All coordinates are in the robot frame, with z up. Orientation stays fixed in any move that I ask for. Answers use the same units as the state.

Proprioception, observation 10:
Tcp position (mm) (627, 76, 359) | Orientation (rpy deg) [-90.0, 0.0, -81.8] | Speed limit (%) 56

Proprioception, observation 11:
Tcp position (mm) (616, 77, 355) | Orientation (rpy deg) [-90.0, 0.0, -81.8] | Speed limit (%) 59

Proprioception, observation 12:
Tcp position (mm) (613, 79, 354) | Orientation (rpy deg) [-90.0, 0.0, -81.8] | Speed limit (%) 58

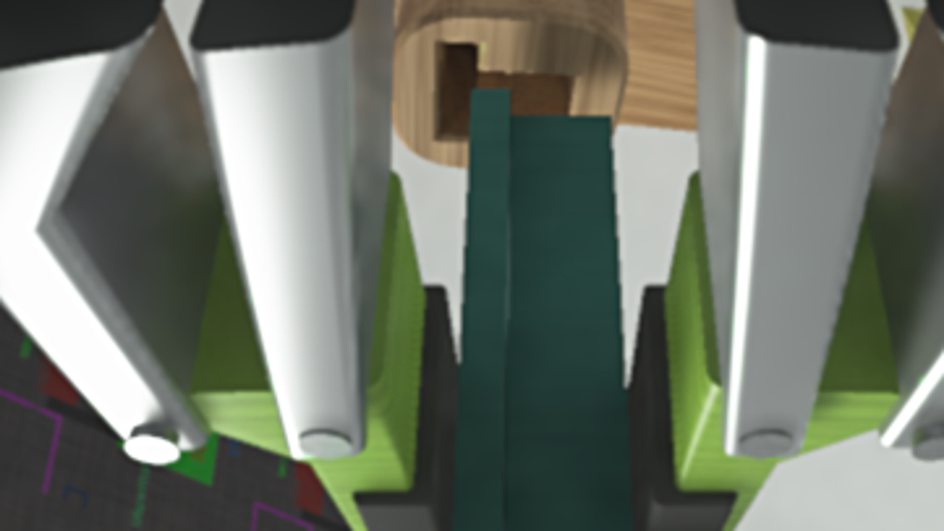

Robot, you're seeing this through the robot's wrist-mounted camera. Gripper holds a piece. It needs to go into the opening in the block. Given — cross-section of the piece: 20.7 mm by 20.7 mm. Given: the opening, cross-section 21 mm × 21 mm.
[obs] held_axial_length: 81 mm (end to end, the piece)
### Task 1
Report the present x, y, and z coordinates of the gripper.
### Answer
(613, 79, 354)

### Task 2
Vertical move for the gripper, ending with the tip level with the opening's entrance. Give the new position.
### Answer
(613, 79, 347)
